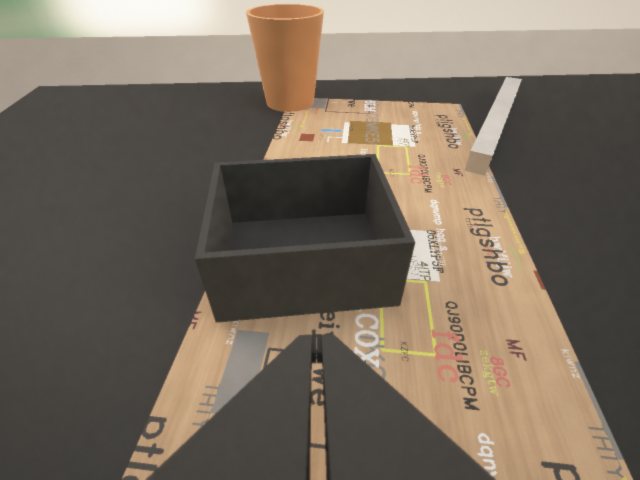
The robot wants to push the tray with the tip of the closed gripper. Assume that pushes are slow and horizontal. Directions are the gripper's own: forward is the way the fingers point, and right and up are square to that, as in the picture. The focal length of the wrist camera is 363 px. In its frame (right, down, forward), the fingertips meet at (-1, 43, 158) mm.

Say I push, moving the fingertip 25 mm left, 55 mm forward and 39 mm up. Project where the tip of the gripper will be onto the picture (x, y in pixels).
(271, 236)

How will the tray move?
It slides, and turns clockwise by about 15° (seen from above).

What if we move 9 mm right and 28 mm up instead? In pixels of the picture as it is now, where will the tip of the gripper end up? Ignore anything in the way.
(337, 275)

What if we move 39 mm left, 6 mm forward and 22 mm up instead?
(228, 287)
